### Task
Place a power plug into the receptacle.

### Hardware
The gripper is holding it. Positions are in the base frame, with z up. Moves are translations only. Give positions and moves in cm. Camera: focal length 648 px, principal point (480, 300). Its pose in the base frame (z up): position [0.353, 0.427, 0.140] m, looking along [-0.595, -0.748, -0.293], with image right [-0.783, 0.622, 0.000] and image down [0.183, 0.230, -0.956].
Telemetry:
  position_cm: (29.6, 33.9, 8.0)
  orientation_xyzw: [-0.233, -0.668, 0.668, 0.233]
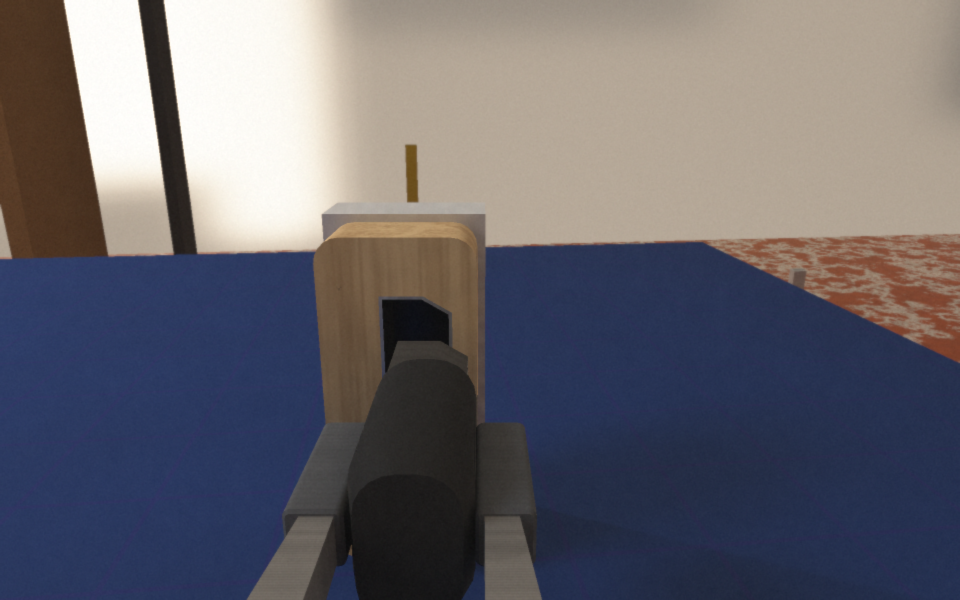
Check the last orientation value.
[-0.233, -0.668, 0.668, 0.233]
